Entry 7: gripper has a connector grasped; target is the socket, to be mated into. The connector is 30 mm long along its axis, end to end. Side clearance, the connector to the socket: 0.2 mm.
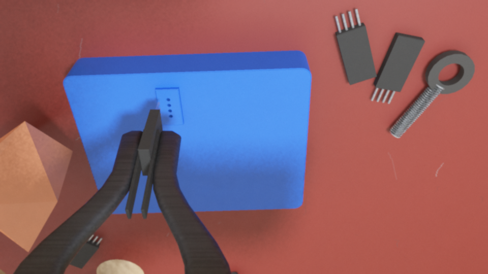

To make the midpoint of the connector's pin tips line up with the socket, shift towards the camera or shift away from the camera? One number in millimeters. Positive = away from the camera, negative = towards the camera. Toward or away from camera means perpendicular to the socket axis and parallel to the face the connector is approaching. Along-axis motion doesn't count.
0

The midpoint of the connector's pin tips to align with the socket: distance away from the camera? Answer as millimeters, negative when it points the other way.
0

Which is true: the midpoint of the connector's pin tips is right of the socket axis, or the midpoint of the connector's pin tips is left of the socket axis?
left

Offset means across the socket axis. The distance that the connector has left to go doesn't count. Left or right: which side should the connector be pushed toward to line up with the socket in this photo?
right

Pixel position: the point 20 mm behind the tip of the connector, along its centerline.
(150, 143)

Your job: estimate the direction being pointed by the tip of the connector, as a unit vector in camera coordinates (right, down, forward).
[-0.01, -0.60, 0.80]

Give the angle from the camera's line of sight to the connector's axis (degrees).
35

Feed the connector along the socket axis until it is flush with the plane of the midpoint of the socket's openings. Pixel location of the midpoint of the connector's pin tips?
(161, 105)

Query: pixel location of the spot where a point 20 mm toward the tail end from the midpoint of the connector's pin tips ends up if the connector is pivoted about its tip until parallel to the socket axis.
(150, 143)
